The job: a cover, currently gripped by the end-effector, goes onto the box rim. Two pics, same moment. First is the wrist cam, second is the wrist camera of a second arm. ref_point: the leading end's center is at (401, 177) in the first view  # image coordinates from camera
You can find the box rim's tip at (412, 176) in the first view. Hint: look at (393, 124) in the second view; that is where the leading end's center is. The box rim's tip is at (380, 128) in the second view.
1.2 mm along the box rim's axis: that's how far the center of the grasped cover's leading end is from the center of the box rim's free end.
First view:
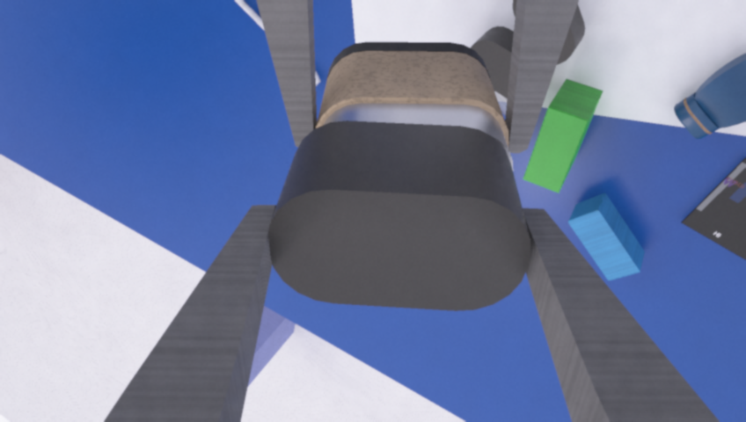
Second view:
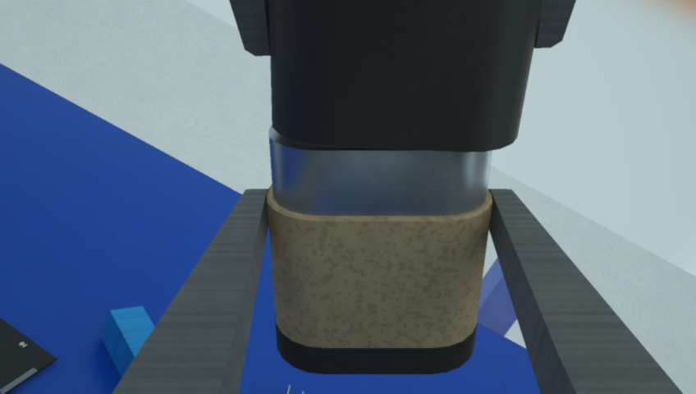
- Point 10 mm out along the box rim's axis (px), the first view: (413, 197)
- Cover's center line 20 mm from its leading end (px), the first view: (399, 220)
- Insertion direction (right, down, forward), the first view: [0.03, -0.56, 0.83]
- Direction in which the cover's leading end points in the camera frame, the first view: [0.07, -0.56, 0.83]
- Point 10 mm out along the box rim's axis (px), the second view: (381, 87)
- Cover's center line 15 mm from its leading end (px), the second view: (398, 61)
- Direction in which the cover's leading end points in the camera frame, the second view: [-0.04, 0.90, 0.44]
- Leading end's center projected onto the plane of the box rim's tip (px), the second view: (393, 129)
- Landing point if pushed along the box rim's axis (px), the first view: (401, 174)
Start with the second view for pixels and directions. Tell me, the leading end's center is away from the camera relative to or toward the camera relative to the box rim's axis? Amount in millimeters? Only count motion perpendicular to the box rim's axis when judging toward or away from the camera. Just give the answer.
0 mm
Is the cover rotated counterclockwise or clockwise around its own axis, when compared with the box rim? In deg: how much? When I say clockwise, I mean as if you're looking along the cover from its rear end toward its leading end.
1 degree clockwise
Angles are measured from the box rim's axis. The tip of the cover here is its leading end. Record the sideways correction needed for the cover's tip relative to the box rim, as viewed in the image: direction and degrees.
Right, 2°
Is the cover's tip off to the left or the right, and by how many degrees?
The left, 2°
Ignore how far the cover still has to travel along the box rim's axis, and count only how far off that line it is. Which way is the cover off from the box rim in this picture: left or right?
right
